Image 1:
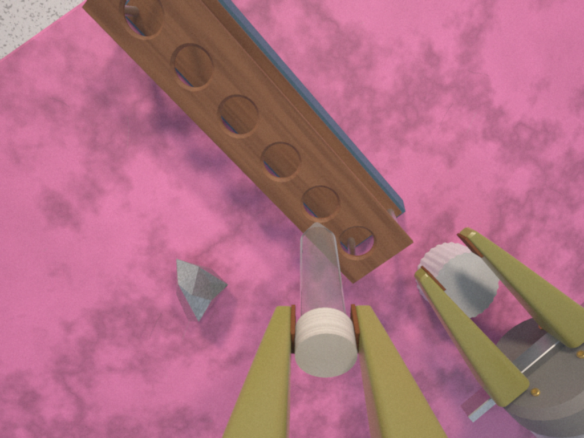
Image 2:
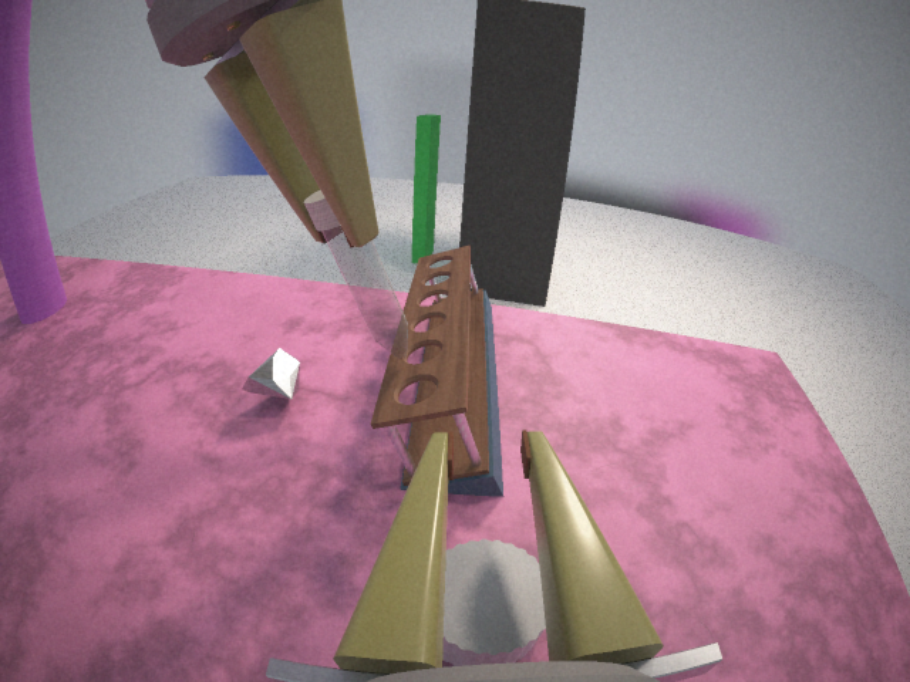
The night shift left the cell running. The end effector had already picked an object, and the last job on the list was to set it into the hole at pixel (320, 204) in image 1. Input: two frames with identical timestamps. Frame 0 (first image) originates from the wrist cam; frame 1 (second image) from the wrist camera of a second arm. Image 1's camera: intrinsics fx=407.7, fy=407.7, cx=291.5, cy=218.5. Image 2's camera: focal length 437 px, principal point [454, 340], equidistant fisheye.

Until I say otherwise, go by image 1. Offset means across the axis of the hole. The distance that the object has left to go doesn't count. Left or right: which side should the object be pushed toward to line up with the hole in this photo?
right
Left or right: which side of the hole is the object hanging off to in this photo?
left
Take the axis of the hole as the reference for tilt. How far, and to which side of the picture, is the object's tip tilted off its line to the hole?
4° to the left
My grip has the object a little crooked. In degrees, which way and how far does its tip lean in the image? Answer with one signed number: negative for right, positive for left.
4°
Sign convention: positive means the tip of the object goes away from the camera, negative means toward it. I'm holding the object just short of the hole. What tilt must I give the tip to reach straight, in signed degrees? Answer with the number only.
4
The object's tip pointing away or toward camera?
toward
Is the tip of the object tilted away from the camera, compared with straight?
No
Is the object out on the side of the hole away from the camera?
Yes
